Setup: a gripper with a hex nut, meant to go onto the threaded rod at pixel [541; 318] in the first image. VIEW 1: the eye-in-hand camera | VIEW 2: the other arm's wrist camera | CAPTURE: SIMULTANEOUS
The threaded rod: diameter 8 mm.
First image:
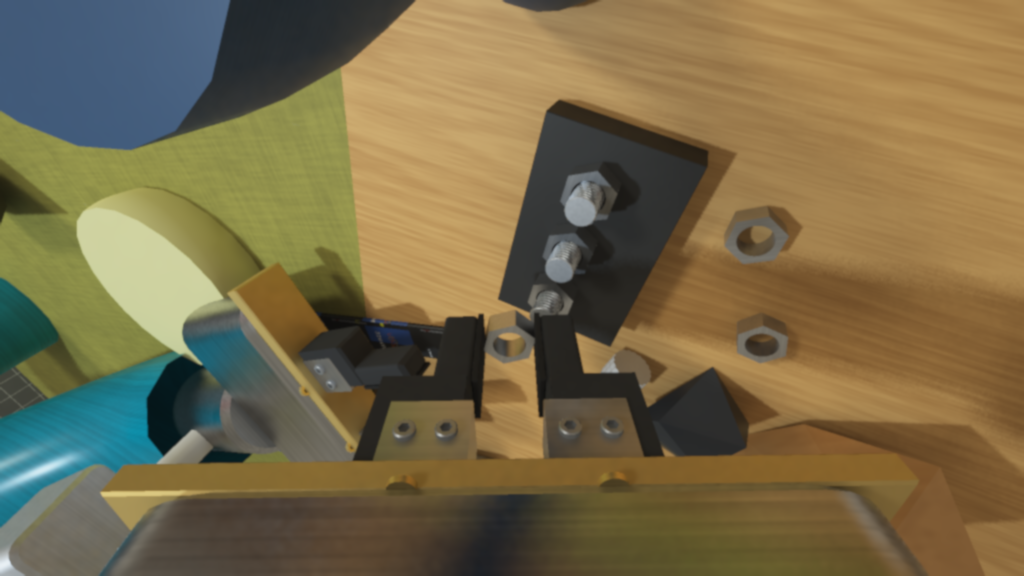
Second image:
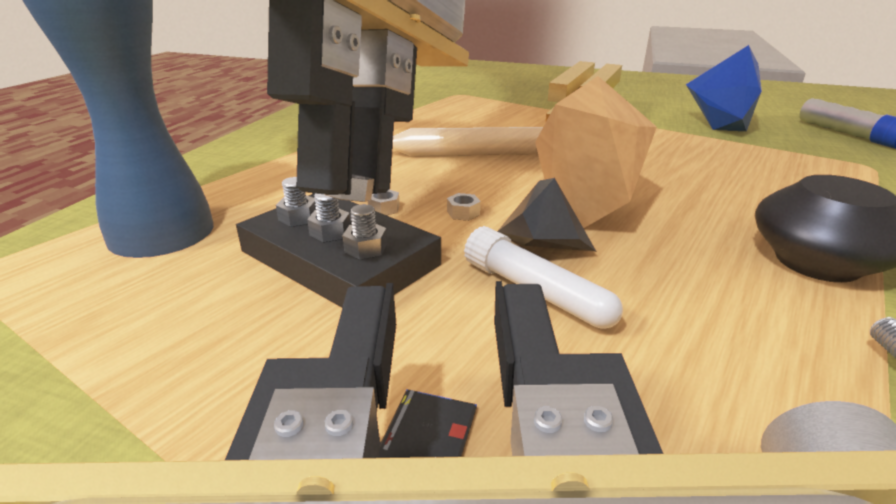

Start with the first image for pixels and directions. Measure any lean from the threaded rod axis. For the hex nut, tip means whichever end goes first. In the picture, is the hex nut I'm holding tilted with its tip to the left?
Yes

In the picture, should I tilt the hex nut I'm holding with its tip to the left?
No

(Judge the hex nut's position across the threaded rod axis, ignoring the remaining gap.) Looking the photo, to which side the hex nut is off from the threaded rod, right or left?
Left

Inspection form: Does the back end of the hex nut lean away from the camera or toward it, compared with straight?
The back end leans 7° toward the camera.

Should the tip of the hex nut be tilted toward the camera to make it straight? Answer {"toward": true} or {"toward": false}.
{"toward": true}

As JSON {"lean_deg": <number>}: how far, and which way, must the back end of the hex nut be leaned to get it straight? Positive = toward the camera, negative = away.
{"lean_deg": -7}

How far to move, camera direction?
2.6 mm toward the camera.

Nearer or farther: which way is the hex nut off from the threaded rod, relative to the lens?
Farther

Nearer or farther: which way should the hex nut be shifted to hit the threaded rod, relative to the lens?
Nearer
